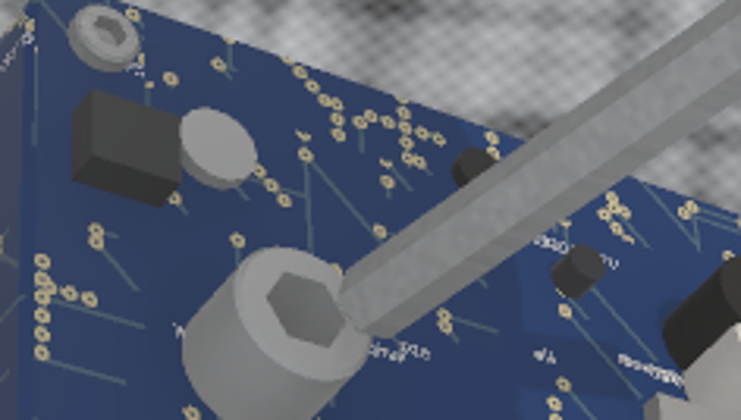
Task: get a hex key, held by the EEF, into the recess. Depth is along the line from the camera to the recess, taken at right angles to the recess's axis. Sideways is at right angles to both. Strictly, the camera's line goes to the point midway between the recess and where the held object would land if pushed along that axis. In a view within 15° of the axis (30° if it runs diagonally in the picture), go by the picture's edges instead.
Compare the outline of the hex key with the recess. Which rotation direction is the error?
Counterclockwise
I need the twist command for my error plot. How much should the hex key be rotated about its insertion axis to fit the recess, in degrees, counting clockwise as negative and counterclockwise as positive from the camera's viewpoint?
-12°
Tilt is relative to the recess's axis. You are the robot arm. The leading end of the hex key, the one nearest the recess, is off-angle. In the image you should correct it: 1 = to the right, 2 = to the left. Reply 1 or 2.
1
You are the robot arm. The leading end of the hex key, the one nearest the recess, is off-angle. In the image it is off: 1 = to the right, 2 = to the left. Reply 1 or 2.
2
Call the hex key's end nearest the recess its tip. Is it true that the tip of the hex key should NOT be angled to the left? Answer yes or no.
yes
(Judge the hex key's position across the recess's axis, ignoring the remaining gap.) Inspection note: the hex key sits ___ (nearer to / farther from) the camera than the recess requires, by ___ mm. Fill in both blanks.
Farther from, 2.3 mm
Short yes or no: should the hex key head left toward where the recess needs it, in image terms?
Yes
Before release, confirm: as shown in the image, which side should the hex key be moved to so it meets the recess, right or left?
Left
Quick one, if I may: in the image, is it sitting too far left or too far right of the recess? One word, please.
right
